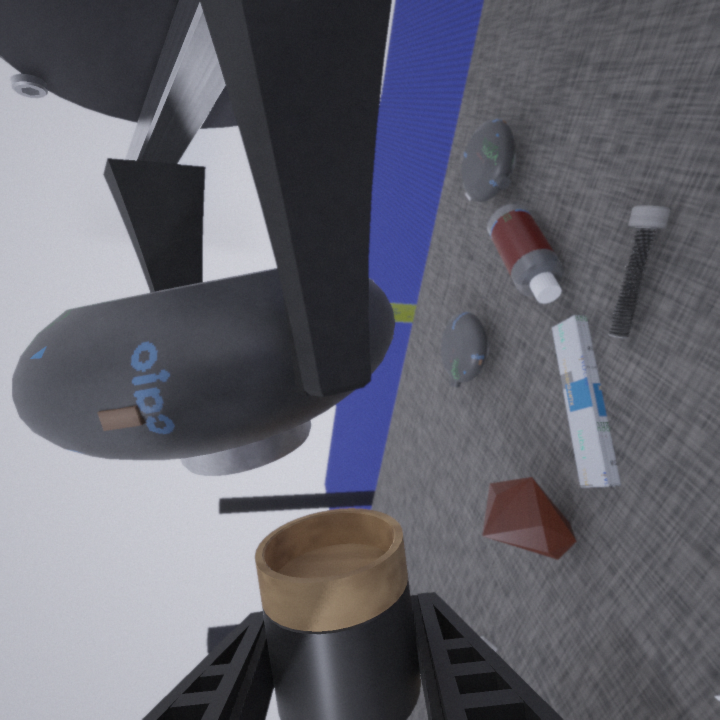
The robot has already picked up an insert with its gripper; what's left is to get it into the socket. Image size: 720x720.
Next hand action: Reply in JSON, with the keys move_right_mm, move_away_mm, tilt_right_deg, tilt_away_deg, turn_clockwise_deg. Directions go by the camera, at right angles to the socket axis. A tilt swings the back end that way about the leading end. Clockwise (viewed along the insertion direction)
{"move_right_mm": 12.0, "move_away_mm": 5.5, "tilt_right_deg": 5, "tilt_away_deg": 8, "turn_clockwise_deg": 0}
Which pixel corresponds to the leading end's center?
[249, 444]
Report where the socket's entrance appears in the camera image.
[329, 539]
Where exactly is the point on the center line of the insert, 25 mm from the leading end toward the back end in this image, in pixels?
[212, 304]
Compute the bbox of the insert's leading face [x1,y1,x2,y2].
[186, 419, 309, 476]
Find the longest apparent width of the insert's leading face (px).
128 px
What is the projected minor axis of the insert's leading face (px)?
44 px
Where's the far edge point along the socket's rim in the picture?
[322, 514]
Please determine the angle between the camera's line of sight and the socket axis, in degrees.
64 degrees
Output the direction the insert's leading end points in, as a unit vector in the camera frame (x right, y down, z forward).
[0.19, 0.95, 0.24]
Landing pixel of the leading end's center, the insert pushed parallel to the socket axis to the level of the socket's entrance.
[267, 567]
